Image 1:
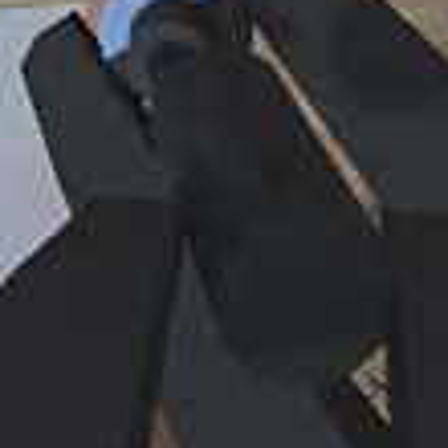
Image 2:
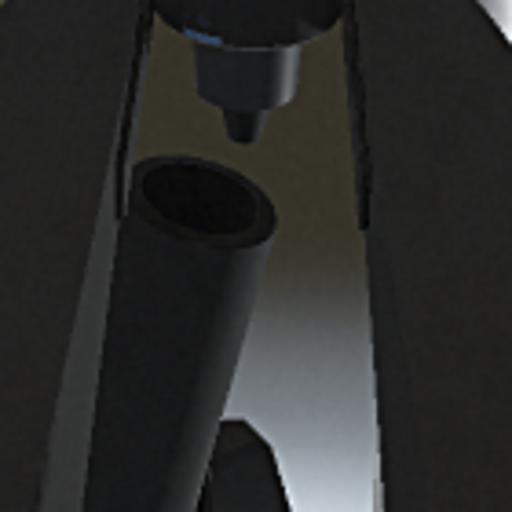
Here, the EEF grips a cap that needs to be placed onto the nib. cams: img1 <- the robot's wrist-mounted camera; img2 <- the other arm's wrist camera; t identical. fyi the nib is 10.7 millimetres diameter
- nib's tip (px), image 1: (165, 82)
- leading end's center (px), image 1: (220, 113)
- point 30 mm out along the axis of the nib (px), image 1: (135, 211)
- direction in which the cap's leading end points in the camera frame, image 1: [-0.20, -0.17, 0.96]
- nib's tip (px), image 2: (244, 135)
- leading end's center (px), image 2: (200, 197)
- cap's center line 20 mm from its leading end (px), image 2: (148, 387)
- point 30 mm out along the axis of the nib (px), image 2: (235, 413)
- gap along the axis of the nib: 3.6 mm
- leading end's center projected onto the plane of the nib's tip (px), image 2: (201, 162)
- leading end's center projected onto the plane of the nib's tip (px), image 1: (222, 100)
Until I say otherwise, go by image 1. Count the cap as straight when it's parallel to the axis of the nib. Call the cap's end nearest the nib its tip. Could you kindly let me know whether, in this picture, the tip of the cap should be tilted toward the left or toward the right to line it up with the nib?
The tip should be tilted toward the right.
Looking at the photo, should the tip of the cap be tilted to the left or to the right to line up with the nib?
To the right.
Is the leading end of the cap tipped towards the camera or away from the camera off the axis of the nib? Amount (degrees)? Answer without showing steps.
8.0 degrees away
